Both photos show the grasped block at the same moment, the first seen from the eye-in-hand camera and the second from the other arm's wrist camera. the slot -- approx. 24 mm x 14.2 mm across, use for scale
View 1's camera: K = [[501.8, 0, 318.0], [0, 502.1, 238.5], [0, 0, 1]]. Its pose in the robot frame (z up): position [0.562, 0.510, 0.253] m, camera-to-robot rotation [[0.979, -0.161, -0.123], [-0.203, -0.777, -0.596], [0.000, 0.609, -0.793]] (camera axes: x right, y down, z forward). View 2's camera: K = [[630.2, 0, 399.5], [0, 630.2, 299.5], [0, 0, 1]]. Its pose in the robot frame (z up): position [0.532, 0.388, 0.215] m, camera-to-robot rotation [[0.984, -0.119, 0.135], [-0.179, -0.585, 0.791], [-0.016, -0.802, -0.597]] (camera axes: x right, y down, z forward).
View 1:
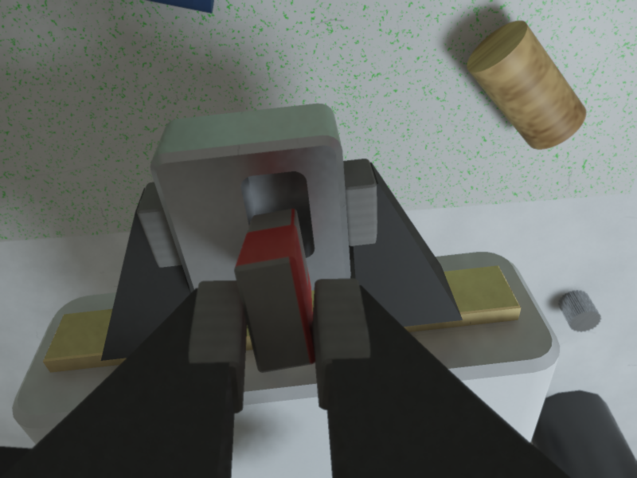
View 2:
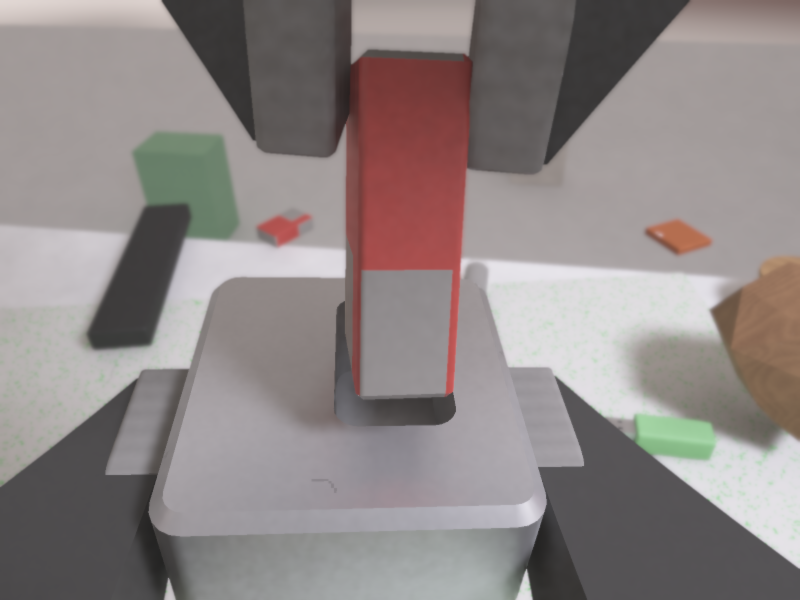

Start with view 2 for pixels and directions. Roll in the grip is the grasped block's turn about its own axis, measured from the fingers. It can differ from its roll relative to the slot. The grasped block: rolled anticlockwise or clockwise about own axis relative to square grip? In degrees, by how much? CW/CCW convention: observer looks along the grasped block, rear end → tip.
anticlockwise, 10.7 degrees
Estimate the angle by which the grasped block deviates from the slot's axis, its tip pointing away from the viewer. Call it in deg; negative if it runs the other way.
-19.9
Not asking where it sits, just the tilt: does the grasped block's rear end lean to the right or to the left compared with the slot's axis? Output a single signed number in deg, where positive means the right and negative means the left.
-1.7
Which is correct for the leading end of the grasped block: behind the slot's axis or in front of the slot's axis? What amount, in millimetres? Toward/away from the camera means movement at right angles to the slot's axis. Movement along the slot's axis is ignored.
in front, 6.2 mm
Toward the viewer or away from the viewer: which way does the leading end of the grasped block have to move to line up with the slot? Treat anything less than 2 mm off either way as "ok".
away
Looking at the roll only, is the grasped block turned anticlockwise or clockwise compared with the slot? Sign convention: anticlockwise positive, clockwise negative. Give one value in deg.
3.7
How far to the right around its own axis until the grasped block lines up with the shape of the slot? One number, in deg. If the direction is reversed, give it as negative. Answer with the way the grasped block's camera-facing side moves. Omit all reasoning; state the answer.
-3.7
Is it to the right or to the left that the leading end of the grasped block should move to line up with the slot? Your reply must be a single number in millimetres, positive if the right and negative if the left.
-0.3
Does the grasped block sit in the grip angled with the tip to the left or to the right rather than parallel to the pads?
right
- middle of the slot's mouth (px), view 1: [279, 219]
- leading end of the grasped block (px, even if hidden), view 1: [282, 252]
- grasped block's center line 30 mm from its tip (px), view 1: [276, 310]
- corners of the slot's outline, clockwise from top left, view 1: [238, 177], [305, 169], [315, 257], [257, 263]
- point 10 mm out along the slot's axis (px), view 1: [280, 247]
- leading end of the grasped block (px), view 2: [393, 363]
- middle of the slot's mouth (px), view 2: [391, 354]
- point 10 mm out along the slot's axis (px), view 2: [394, 290]
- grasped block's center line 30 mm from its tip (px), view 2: [401, 89]
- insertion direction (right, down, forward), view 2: [-0.05, 0.80, 0.60]
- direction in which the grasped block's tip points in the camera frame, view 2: [-0.03, 0.96, 0.29]
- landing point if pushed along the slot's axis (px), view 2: [391, 389]
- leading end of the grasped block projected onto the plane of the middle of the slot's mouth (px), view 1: [282, 241]
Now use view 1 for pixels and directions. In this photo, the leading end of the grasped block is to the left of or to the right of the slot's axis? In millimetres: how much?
right, 0.5 mm
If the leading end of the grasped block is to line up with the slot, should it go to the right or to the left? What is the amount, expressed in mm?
left, 0.5 mm
